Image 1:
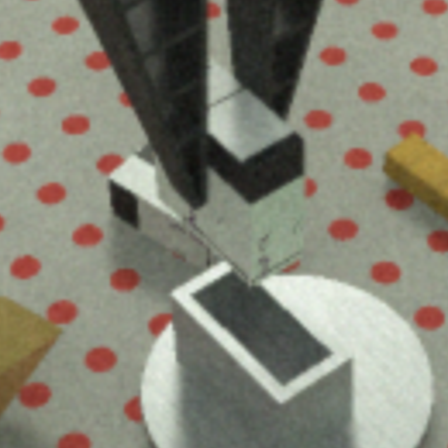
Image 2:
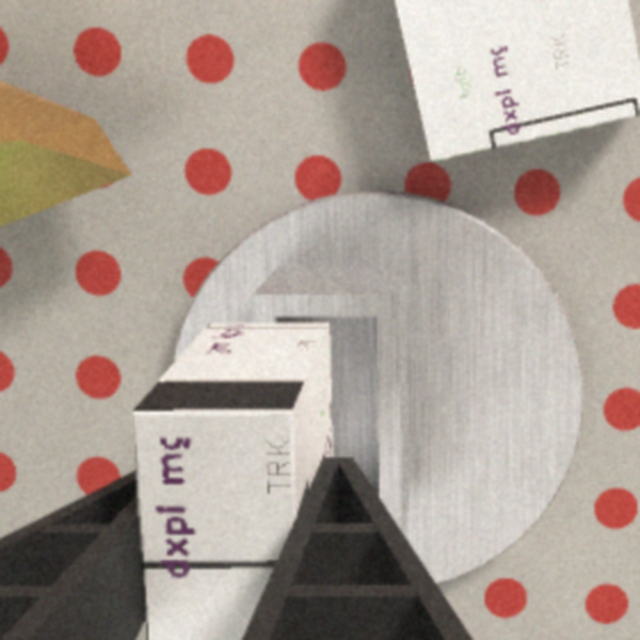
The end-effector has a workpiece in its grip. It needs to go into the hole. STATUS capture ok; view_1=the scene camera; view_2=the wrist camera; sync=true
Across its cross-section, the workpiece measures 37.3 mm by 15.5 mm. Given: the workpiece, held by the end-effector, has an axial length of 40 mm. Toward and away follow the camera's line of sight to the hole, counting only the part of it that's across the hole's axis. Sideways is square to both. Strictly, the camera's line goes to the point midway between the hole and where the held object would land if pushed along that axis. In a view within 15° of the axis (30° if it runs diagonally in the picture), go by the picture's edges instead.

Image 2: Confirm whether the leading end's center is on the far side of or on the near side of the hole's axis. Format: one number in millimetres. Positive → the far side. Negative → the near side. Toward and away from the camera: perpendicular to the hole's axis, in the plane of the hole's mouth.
-5
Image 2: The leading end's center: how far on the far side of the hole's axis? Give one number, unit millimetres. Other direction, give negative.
-5
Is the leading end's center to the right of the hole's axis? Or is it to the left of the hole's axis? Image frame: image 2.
left
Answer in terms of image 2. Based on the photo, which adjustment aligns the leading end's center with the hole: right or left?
right
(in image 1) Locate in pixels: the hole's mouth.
(260, 324)
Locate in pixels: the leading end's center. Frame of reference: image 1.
(229, 227)
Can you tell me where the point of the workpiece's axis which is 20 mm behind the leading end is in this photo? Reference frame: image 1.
(227, 169)
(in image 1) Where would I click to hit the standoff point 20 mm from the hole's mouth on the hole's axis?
(259, 272)
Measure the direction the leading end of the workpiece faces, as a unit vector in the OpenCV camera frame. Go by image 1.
[-0.04, 0.70, 0.72]
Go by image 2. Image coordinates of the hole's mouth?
(328, 430)
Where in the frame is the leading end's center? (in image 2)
(274, 459)
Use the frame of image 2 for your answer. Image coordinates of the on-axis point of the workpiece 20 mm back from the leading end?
(251, 516)
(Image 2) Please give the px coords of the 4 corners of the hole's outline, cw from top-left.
(275, 316), (376, 316), (380, 540), (283, 540)
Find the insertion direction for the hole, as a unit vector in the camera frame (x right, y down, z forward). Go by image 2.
[0.00, -0.21, 0.98]
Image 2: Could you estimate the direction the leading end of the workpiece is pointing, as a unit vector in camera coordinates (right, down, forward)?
[-0.02, -0.21, 0.98]
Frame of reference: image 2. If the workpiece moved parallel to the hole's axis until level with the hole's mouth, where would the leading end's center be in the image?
(306, 391)
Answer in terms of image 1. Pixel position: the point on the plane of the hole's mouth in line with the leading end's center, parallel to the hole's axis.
(233, 315)
